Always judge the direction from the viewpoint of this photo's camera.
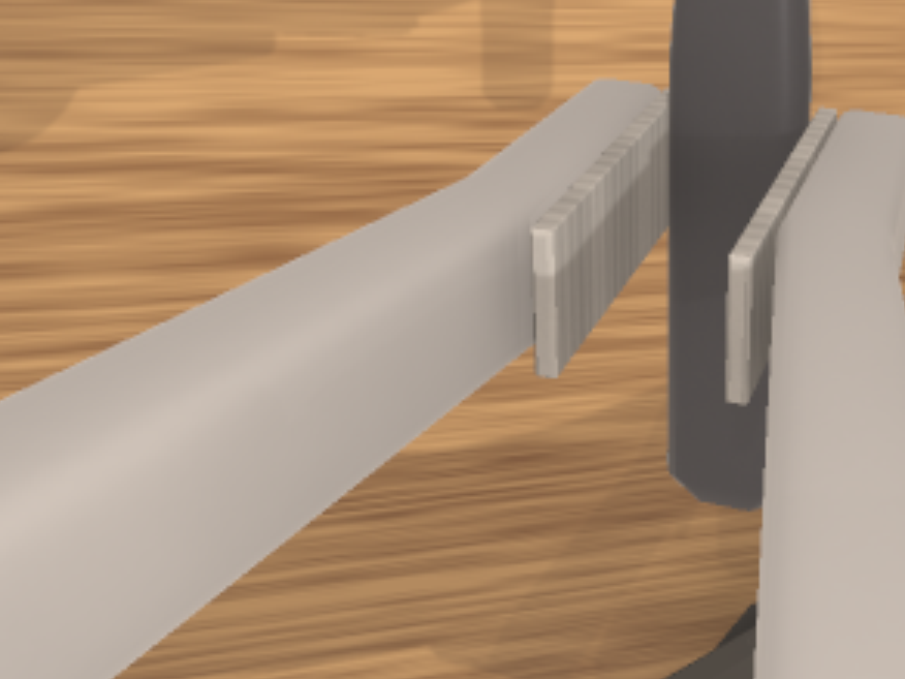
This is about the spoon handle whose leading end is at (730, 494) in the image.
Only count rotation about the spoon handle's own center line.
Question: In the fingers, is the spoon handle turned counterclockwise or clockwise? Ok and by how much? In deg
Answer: 4.9° clockwise
